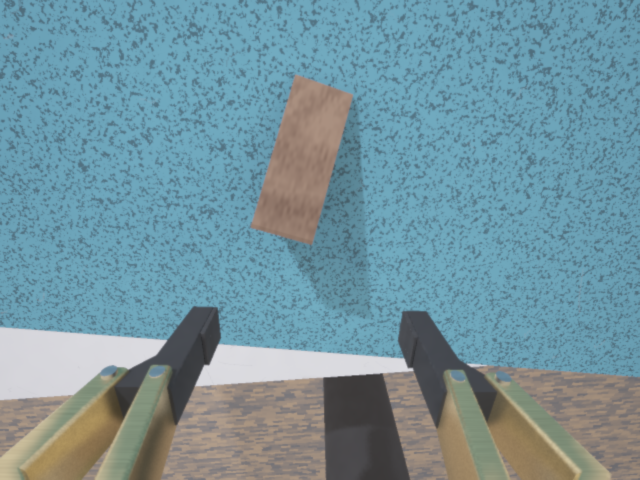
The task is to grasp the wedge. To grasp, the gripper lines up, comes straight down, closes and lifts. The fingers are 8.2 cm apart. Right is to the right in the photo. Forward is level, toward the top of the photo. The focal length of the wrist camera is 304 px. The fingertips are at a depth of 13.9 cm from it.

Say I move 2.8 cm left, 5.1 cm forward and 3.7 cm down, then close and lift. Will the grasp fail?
No.
